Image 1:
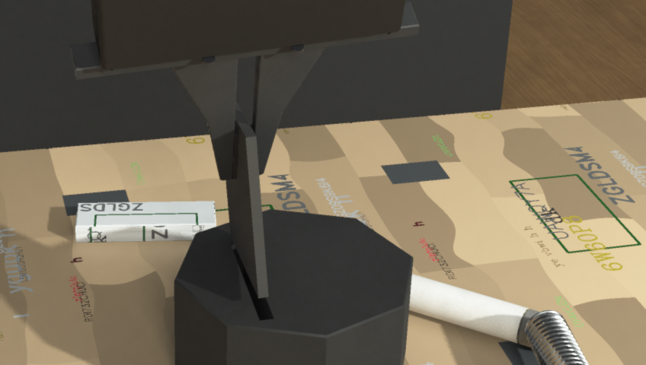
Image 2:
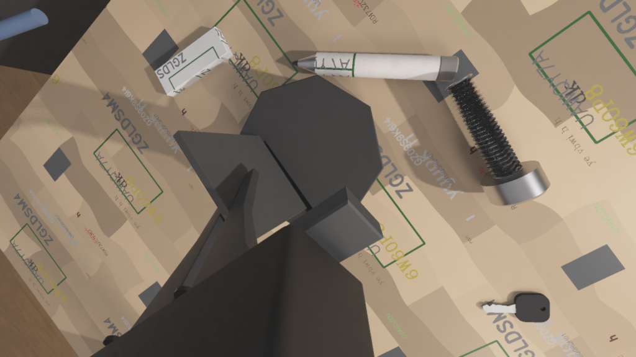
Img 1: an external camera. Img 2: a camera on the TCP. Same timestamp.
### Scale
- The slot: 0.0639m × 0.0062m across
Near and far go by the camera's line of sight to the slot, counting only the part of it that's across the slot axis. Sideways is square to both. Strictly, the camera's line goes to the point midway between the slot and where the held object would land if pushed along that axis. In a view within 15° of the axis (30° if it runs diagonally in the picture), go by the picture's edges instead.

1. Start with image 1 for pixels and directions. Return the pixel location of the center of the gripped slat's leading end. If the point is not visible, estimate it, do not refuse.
[248, 265]

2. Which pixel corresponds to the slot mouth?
[251, 279]

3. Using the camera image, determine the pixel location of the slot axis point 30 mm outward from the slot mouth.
[252, 219]

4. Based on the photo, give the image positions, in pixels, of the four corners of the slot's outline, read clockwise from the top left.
[230, 243], [243, 242], [274, 318], [259, 320]

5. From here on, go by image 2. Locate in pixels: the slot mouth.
[286, 178]

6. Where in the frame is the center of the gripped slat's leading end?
[280, 173]

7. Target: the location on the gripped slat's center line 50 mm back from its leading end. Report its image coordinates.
[239, 181]

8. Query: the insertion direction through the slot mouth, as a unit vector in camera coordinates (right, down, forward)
[0.21, -0.14, 0.97]

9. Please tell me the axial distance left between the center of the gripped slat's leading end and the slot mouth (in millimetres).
3.9 mm

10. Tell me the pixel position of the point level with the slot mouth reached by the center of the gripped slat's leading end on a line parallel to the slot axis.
[282, 172]

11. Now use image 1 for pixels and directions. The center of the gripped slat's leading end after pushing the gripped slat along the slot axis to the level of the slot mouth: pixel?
[248, 272]

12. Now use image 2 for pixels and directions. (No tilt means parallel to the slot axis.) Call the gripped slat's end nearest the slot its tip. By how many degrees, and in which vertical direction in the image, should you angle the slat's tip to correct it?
4° up

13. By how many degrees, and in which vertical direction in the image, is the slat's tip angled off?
4° down

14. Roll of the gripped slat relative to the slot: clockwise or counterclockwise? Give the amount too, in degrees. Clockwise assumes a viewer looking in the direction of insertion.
0 degrees

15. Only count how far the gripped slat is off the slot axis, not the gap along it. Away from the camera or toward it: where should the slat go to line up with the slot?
Toward it

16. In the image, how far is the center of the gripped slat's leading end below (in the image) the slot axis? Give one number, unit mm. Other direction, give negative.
-5.5

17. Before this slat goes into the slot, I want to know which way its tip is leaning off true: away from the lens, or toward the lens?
Toward the lens

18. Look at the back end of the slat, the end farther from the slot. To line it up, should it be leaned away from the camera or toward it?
Toward it
